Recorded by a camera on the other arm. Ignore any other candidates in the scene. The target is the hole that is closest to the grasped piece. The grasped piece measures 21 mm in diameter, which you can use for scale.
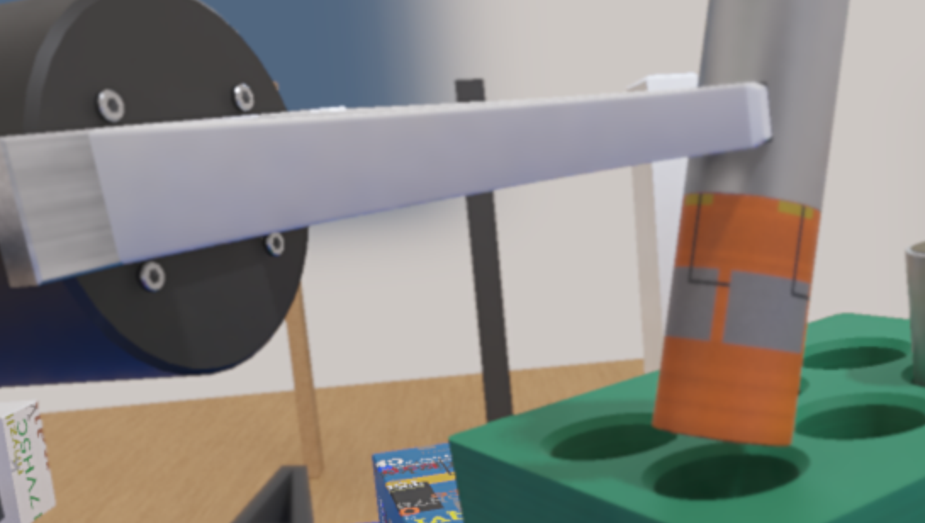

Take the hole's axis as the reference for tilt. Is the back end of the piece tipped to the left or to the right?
right
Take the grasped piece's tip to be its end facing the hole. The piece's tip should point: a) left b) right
b
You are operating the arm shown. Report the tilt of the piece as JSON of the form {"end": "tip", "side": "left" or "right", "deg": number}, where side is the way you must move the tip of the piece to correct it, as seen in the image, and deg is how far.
{"end": "tip", "side": "right", "deg": 14.4}
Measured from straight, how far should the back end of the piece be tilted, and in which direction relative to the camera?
13.7°, toward the camera
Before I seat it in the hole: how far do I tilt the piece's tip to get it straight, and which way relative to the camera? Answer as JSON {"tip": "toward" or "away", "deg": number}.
{"tip": "away", "deg": 13.7}
